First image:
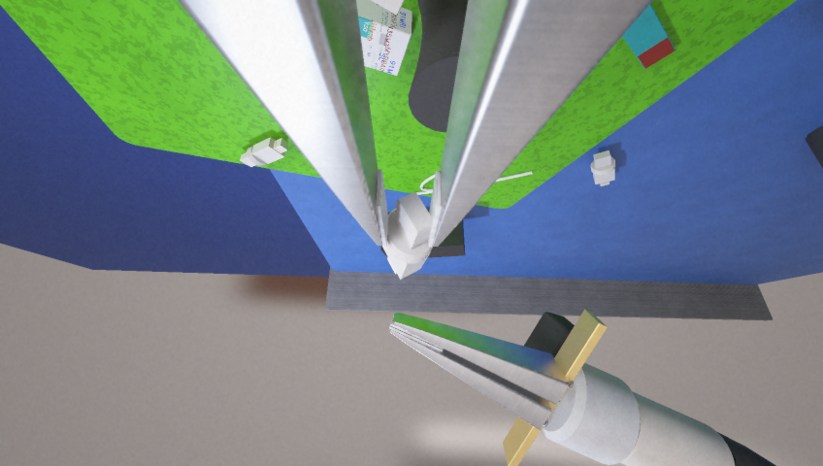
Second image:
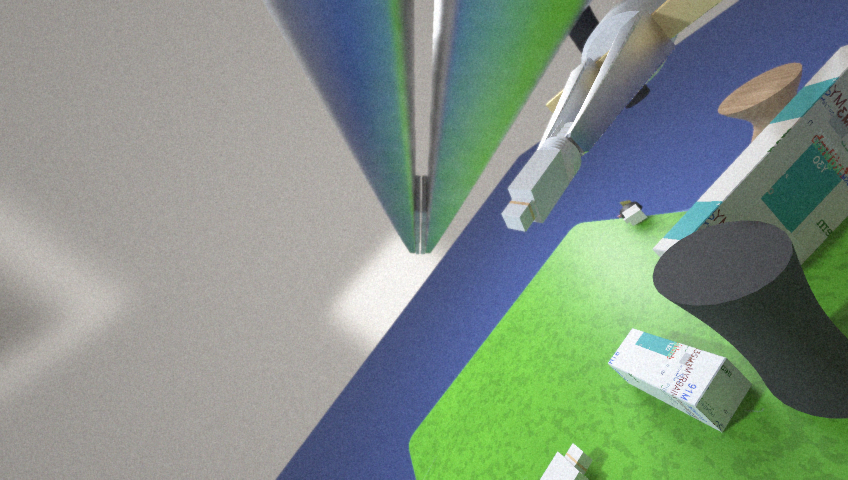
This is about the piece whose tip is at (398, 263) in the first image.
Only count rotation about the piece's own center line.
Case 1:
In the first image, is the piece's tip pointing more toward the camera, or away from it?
away
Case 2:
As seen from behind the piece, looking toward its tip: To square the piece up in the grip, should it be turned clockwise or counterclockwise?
clockwise
